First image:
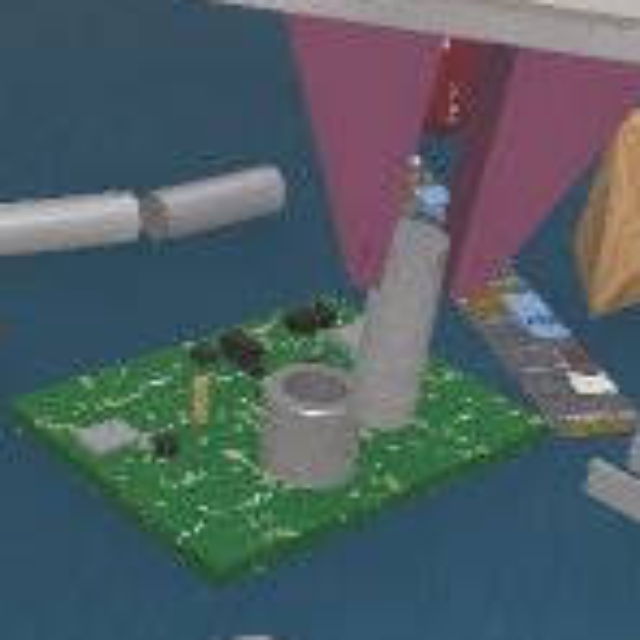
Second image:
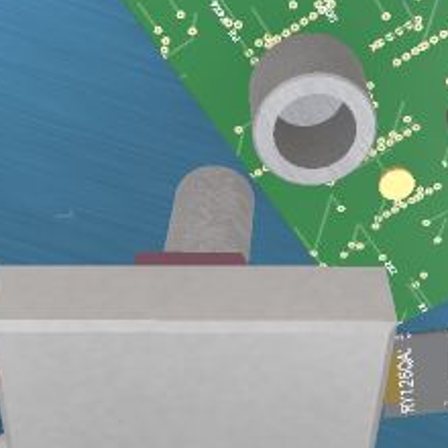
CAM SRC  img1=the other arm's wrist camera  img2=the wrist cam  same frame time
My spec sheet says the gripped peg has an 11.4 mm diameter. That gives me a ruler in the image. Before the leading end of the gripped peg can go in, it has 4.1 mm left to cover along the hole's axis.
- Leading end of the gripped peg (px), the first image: (379, 409)
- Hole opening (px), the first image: (315, 387)
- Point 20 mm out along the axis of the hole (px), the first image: (326, 285)
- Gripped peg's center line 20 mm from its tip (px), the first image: (400, 309)
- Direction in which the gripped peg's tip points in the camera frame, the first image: [-0.14, 0.90, 0.42]
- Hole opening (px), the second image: (314, 132)
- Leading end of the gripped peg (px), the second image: (214, 199)
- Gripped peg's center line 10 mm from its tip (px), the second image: (208, 239)
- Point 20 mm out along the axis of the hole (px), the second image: (328, 202)
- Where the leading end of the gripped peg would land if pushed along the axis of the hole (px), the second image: (214, 186)
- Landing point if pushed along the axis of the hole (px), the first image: (377, 430)
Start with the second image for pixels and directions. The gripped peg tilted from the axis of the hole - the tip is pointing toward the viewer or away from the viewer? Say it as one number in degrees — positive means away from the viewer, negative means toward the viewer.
-2
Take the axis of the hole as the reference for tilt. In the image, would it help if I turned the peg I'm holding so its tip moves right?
No
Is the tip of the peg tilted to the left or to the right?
The tip is tilted to the right.
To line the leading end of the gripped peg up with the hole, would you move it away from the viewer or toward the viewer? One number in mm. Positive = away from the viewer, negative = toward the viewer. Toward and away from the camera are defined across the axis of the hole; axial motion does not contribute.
-7
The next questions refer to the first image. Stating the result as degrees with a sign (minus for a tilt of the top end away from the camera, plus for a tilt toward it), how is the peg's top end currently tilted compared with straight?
+4°
